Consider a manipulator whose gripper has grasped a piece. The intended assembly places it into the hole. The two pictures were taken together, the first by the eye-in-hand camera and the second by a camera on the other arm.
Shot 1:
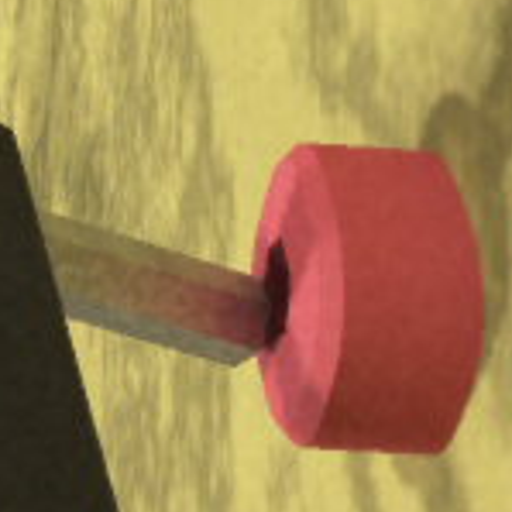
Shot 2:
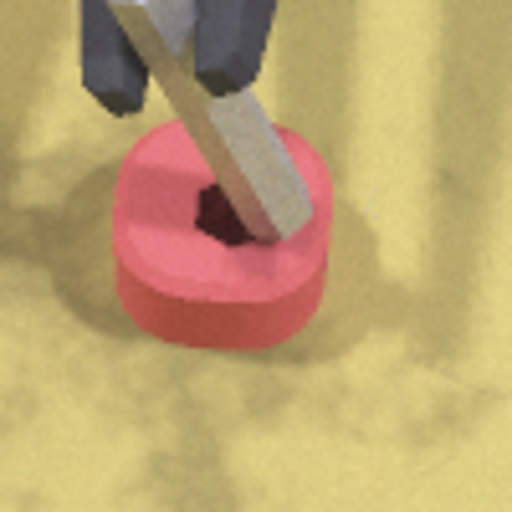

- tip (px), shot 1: (248, 323)
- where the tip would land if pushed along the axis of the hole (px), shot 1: (264, 324)
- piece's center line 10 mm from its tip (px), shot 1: (145, 291)
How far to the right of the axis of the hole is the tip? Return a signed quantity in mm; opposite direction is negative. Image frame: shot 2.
+5
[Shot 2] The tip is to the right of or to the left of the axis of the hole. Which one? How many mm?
5 mm right
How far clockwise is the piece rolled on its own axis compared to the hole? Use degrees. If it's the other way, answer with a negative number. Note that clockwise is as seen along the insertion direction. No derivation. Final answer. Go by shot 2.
-13
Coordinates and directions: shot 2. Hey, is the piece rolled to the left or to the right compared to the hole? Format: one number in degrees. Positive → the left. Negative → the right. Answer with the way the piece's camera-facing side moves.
-13
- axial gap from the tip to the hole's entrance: 1 mm
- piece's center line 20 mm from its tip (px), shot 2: (210, 95)
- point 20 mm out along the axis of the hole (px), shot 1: (31, 274)
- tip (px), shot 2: (280, 213)
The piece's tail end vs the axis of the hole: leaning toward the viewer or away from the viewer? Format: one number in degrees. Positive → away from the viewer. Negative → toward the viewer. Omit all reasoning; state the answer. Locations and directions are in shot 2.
+5
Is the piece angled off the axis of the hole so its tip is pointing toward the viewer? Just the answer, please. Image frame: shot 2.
yes
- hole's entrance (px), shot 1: (276, 289)
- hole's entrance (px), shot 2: (234, 211)
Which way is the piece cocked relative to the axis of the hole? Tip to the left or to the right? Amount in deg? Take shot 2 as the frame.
21 degrees right
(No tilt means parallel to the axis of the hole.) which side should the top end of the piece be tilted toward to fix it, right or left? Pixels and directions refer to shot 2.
right
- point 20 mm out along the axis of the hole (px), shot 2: (239, 104)
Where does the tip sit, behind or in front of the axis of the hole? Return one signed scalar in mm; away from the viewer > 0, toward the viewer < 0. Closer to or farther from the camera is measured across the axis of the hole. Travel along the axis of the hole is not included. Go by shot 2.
-1
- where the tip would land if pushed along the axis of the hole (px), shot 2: (280, 219)
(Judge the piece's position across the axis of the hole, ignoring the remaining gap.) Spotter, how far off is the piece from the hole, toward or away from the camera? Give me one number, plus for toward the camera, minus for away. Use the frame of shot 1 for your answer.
-4 mm
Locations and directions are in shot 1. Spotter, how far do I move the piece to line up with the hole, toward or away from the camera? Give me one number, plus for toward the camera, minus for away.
+4 mm
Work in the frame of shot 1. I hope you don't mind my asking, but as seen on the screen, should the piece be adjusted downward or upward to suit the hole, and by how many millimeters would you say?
Upward, 3 mm
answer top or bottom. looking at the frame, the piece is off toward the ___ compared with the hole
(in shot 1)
bottom
